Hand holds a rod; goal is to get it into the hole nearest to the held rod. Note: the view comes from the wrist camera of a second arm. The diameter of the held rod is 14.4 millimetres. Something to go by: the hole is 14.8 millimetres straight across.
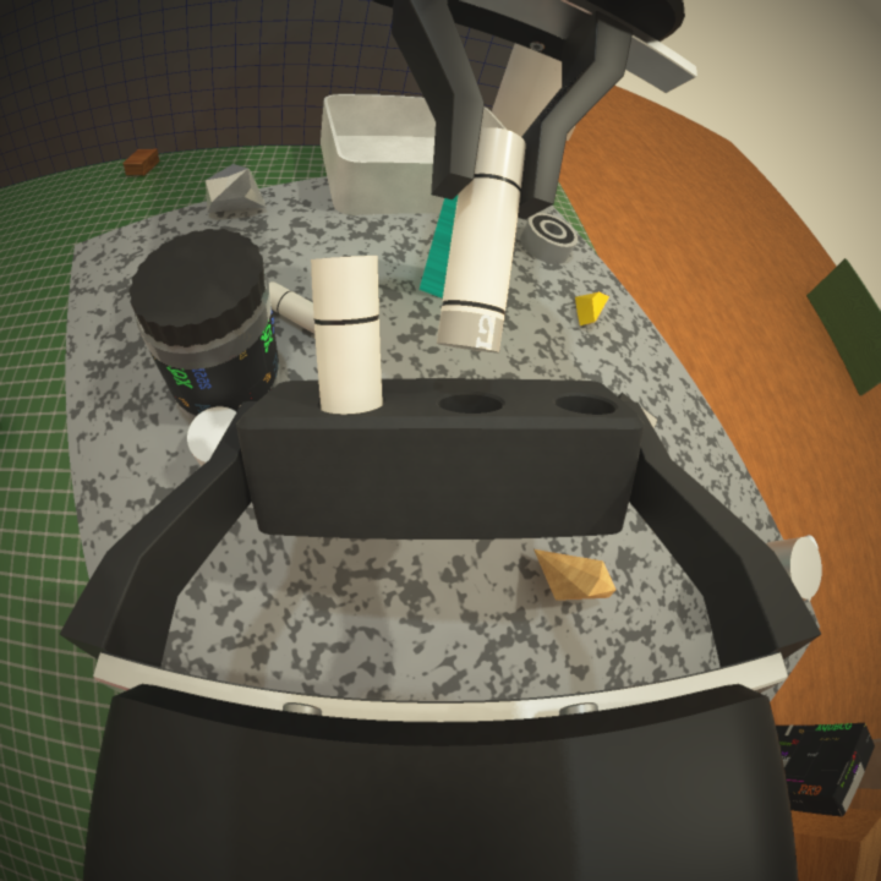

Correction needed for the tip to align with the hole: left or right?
right
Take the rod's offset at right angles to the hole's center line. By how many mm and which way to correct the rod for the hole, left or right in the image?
0.9 mm right
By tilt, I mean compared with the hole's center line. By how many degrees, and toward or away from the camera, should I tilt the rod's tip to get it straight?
15 degrees, away from the camera.
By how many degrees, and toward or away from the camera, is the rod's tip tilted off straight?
15 degrees, toward the camera.
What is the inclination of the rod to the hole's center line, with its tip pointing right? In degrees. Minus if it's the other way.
-7
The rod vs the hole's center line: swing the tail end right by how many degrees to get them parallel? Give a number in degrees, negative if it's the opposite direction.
-7
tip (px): [467, 347]
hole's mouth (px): [470, 401]
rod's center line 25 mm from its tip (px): [482, 243]
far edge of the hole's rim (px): [470, 392]
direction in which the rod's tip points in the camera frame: [-0.14, 0.98, 0.16]
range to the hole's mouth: 10.1 cm
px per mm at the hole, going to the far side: 1.4
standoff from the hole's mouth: 12.0 mm
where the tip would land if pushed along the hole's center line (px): [466, 398]
